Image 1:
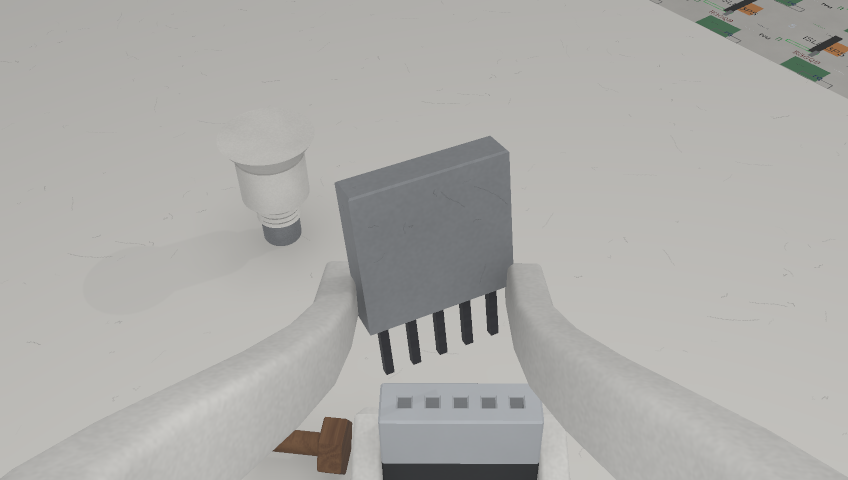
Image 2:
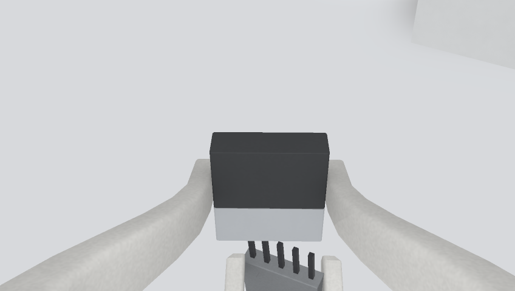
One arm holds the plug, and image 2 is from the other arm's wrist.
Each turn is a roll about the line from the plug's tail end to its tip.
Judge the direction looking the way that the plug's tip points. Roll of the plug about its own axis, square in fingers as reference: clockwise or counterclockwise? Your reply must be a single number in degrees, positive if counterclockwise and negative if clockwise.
25

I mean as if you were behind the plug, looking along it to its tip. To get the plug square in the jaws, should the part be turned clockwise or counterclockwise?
clockwise

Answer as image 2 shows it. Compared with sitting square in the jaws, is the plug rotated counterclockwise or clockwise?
clockwise

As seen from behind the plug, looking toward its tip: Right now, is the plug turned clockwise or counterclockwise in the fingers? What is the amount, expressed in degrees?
25° counterclockwise
